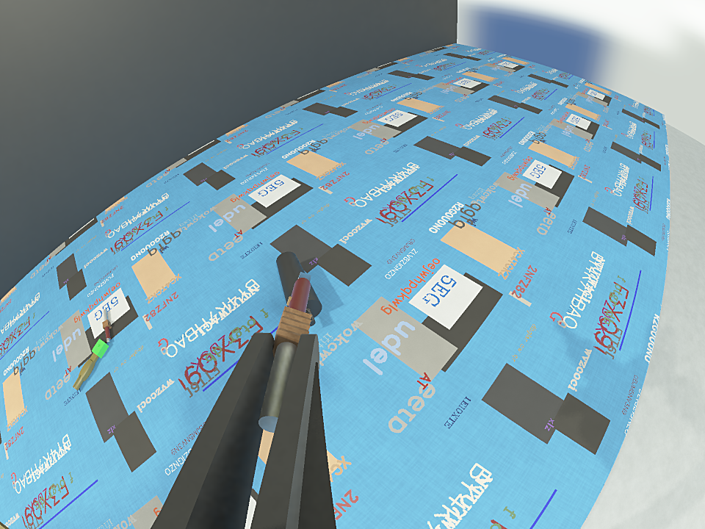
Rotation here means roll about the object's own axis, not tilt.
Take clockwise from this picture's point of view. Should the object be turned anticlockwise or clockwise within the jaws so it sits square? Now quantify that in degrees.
21° anticlockwise
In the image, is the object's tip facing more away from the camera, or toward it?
away
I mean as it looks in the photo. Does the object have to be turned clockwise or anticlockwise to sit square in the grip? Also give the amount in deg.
21° anticlockwise
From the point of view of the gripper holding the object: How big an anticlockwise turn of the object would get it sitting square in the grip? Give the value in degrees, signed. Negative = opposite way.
+21
